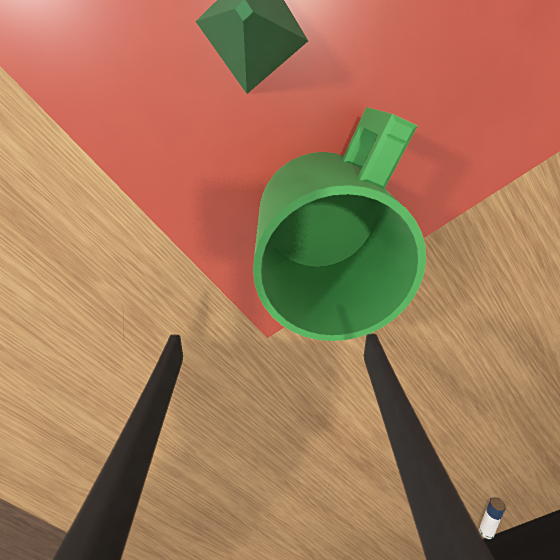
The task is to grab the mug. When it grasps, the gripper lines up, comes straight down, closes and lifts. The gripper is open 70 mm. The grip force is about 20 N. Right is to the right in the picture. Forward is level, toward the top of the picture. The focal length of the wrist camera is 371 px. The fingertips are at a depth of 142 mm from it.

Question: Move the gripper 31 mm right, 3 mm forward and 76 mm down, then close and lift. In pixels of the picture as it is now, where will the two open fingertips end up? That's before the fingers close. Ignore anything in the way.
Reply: (266, 256) and (390, 256)

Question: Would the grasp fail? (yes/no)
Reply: yes

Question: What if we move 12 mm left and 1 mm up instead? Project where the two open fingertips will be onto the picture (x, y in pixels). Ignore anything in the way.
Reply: (149, 348) and (334, 347)

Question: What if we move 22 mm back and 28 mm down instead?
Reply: (200, 345) and (347, 344)

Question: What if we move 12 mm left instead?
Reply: (150, 346) and (333, 345)

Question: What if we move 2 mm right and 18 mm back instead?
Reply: (191, 382) and (364, 381)

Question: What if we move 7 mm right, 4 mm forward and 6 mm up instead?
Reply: (195, 348) and (388, 347)

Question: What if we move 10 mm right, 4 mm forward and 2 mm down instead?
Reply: (208, 334) and (391, 333)

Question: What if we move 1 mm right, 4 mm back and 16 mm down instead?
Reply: (193, 330) and (357, 329)

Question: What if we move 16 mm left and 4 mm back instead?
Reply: (140, 354) and (321, 353)
